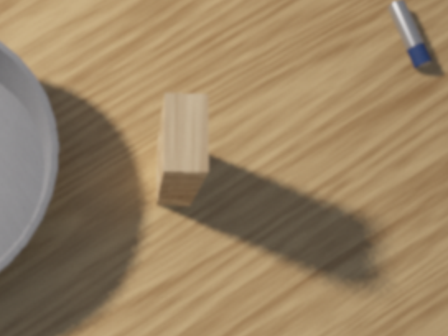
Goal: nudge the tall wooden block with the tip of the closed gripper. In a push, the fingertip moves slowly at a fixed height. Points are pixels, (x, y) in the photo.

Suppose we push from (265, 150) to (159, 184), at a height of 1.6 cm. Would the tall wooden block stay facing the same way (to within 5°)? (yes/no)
no
